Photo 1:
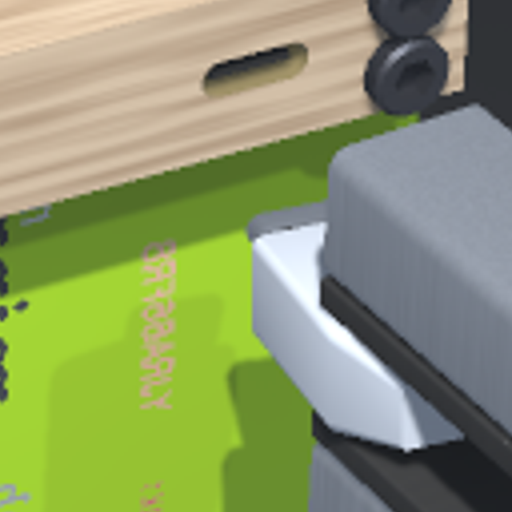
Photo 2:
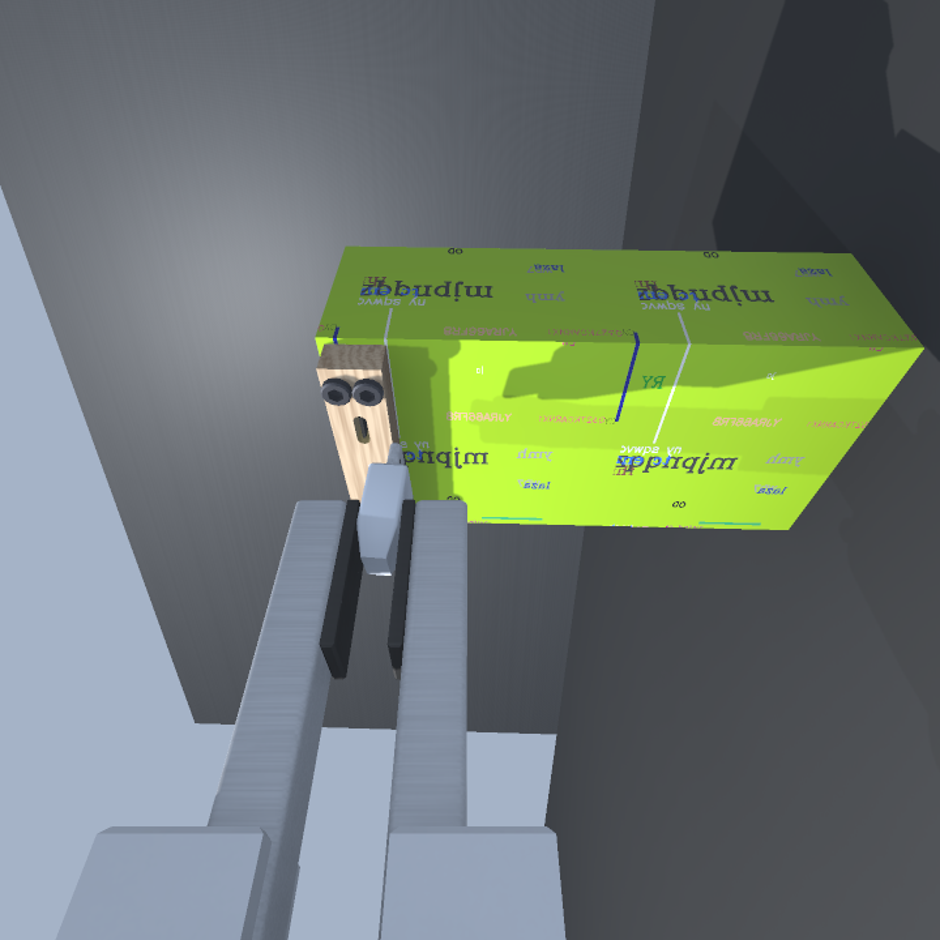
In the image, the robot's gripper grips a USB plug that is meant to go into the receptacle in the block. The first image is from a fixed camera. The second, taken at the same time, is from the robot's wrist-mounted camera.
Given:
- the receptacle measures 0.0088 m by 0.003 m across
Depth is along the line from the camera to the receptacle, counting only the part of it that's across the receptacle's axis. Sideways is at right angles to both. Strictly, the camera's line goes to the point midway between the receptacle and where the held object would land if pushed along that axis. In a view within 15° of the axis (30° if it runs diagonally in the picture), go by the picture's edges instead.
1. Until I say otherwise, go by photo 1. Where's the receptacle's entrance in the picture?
(255, 70)

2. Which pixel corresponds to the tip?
(298, 219)

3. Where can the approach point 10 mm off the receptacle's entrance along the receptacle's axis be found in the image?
(327, 135)

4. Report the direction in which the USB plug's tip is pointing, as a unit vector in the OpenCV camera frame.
[-0.33, -0.39, 0.86]

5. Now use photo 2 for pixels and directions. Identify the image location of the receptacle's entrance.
(361, 430)

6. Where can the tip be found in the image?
(397, 453)

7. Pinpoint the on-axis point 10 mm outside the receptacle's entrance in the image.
(354, 463)

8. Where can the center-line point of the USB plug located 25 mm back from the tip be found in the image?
(377, 557)

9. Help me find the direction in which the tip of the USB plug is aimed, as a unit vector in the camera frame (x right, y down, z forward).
[0.08, -0.83, 0.54]

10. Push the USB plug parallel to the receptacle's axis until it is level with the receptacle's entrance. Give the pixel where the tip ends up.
(400, 431)

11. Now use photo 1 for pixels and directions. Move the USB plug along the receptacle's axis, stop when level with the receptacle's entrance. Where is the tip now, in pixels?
(252, 174)

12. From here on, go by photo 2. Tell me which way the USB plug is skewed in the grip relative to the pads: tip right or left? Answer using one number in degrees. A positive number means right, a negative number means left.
5

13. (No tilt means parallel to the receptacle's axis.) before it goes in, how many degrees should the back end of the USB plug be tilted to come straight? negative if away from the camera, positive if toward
+8°

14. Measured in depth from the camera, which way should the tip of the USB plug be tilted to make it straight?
Away from the camera

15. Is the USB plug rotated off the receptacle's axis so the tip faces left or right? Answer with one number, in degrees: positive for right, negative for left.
1

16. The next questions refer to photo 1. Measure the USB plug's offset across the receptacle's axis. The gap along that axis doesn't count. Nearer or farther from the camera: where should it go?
nearer

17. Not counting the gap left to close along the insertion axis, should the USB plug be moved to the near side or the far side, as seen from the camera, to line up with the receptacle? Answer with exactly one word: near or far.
near

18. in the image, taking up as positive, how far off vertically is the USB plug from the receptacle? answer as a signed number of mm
-5.7 mm

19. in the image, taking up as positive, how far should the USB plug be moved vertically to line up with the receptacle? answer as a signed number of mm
+5.7 mm
